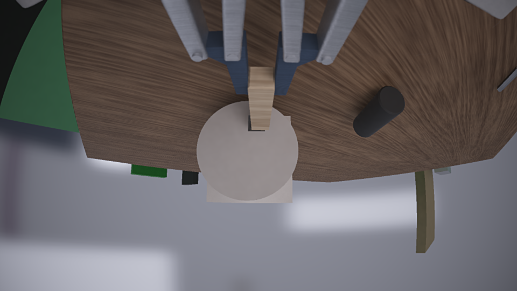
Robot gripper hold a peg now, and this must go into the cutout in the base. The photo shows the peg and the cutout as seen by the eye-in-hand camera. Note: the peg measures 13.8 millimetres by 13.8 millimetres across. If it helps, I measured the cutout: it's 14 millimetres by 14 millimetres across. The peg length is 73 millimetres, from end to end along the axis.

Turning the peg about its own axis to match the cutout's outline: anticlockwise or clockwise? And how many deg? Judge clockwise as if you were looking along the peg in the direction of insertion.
anticlockwise, 1 degree

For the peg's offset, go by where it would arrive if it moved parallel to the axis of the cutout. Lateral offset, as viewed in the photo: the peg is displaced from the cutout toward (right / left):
Right

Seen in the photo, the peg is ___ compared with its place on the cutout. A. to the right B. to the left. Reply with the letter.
A

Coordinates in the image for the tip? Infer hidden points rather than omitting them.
(260, 122)

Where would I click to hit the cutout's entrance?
(256, 123)

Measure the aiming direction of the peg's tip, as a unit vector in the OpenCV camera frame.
[0.00, 0.23, 0.97]

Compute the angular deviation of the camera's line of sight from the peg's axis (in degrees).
19 degrees

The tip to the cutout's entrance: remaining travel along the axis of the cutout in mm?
Can't tell exactly from this far: probably 0 to 12 mm. A closer look would help.

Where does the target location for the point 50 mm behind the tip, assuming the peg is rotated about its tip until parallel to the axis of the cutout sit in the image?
(261, 95)

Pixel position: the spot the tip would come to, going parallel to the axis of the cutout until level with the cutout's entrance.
(260, 124)
